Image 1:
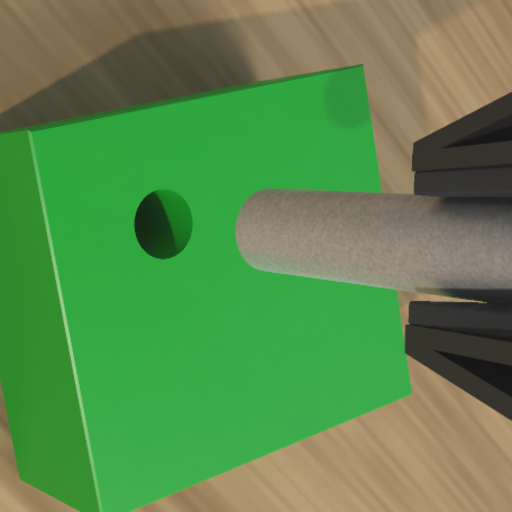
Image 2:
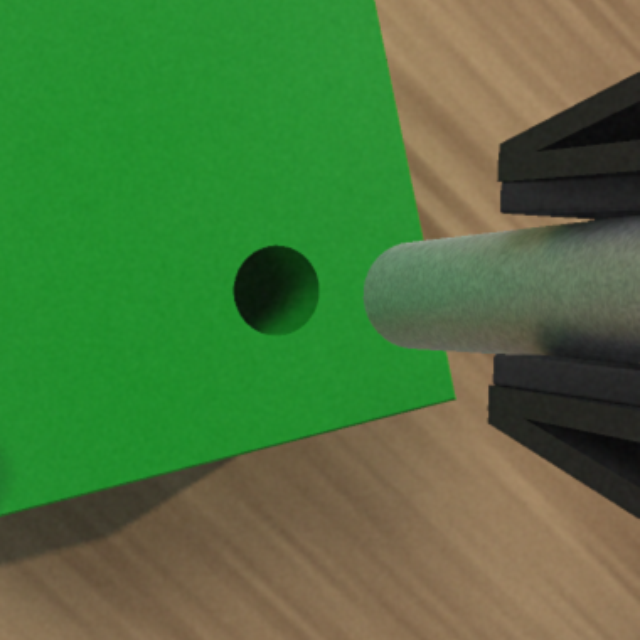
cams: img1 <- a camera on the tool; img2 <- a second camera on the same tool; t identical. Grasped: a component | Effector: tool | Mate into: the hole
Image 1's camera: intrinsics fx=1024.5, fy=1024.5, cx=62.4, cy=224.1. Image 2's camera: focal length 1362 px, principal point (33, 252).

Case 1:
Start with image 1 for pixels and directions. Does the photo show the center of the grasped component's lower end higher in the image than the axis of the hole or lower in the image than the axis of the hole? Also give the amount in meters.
0.000 m
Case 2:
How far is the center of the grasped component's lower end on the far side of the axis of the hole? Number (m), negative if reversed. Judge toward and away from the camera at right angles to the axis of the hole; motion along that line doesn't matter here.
-0.004
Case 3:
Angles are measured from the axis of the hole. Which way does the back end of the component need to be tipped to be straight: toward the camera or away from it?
The back end needs to be tipped toward the camera.
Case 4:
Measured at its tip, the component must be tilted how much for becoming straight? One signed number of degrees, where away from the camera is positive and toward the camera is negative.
+2°
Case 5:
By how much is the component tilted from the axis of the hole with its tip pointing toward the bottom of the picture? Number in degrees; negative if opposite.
-2
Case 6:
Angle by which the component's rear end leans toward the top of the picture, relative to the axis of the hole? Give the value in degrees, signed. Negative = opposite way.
-2
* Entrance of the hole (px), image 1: (163, 224)
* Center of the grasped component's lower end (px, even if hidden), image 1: (262, 229)
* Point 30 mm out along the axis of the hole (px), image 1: (292, 227)
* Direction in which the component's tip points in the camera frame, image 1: [-0.51, -0.06, 0.86]
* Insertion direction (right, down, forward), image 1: [-0.48, -0.02, 0.88]
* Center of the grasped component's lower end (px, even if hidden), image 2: (410, 295)
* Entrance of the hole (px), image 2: (276, 290)
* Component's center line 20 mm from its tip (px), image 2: (506, 292)
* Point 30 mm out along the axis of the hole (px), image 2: (384, 298)
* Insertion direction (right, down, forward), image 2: [-0.18, 0.00, 0.98]
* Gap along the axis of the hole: 0.028 m
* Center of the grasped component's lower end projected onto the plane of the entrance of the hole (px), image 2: (304, 288)
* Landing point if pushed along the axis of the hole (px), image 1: (144, 225)
